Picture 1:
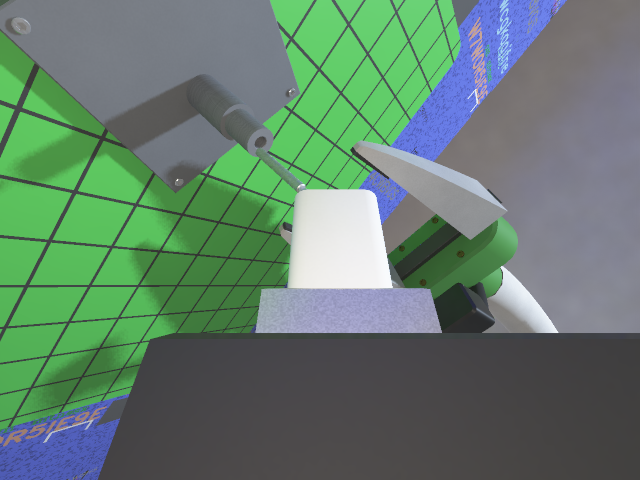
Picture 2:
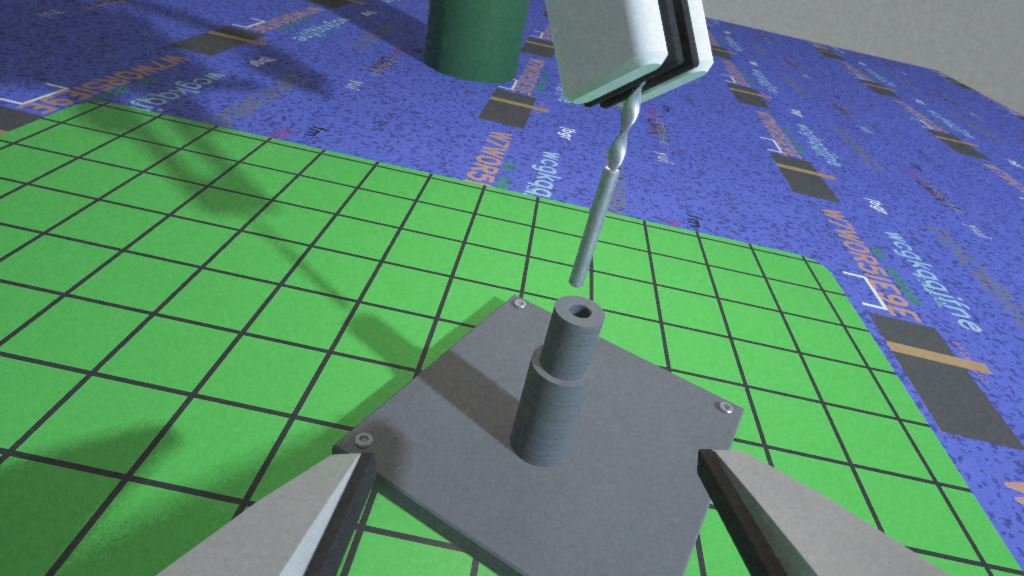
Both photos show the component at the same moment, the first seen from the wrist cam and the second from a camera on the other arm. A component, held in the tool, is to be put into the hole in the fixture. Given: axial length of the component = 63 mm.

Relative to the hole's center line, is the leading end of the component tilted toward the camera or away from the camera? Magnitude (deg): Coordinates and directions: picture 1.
7° away
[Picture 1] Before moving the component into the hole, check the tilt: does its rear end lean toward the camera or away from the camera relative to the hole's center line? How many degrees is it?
7° toward
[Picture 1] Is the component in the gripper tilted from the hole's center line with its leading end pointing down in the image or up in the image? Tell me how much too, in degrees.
1° down
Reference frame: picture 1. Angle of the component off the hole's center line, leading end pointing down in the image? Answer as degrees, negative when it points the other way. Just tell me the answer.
+1
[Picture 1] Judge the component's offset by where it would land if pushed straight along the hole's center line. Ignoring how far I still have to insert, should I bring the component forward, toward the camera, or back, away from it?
I should bring it back.
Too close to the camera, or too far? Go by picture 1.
Too close.
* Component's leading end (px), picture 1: (259, 151)
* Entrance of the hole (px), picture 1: (260, 143)
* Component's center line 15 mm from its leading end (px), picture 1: (280, 170)
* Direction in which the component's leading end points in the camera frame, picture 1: [-0.59, -0.58, 0.55]
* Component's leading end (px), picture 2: (575, 284)
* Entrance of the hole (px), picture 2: (579, 310)
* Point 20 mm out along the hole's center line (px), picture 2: (602, 237)
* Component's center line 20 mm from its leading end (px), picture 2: (600, 205)
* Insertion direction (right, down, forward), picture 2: [-0.19, 0.81, 0.55]
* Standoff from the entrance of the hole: 4.9 mm
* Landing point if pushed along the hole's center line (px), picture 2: (570, 301)
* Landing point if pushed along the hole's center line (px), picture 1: (252, 145)
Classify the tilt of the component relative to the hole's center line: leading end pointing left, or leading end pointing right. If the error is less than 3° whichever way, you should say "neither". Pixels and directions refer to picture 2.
neither
